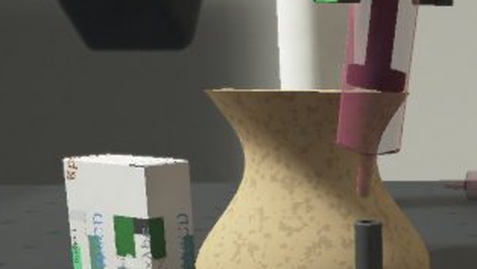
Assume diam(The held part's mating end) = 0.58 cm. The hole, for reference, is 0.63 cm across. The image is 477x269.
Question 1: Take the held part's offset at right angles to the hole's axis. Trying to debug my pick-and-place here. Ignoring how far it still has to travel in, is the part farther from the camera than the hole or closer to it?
Farther

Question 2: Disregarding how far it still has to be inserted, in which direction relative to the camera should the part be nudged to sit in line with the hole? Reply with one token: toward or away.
toward

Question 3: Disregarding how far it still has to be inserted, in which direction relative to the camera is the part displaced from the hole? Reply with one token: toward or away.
away

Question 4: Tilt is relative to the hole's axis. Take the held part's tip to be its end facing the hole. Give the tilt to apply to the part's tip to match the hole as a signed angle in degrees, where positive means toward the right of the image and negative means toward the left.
+7.3°

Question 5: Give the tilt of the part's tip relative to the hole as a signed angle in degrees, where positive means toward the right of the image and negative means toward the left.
-7.3°

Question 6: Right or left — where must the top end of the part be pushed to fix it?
It must be pushed to the left.

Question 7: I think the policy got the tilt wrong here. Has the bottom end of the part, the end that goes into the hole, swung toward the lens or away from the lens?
away

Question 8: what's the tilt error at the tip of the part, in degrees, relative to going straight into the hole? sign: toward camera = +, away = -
-8.3°

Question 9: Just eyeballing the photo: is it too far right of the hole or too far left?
It's too far left.
